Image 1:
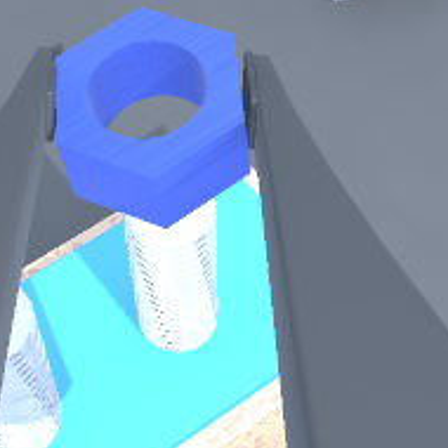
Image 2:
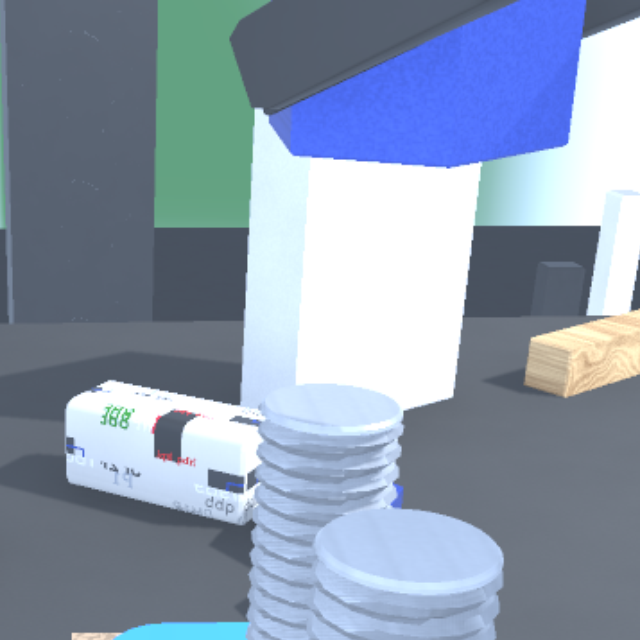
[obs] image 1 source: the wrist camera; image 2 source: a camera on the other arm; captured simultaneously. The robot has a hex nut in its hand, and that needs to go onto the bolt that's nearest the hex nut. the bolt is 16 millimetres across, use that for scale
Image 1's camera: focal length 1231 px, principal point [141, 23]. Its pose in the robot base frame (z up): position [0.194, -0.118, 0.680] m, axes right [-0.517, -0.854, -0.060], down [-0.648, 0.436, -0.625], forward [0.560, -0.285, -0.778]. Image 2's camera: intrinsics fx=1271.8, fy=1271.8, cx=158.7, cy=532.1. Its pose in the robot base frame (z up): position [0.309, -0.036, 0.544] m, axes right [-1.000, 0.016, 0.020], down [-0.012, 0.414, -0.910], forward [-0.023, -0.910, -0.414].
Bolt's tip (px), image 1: [168, 204]
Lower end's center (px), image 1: [159, 142]
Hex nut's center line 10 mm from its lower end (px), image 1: [150, 103]
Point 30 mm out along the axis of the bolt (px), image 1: [160, 102]
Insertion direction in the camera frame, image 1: [0.06, 0.63, 0.78]
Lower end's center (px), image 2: [411, 135]
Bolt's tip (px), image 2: [331, 403]
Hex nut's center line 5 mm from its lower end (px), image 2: [414, 81]
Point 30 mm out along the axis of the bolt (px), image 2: [355, 113]
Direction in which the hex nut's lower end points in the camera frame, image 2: [0.02, 0.88, 0.47]
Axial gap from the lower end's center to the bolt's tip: 28.4 mm
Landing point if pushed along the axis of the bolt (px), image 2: [383, 414]
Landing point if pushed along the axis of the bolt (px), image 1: [167, 237]

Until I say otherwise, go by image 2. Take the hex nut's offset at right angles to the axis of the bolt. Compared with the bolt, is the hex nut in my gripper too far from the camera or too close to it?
It's too close to the camera.

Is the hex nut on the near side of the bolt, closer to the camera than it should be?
Yes

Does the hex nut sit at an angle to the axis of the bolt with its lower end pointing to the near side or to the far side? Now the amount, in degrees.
Far side, 4°

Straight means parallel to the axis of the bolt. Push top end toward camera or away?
away

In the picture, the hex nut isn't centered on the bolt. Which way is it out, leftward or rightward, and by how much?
Rightward, 5.6 mm

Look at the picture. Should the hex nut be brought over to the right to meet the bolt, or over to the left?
left

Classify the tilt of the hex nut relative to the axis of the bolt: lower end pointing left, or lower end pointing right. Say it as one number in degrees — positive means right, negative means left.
2

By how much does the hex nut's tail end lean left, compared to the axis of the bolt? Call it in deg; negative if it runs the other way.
2
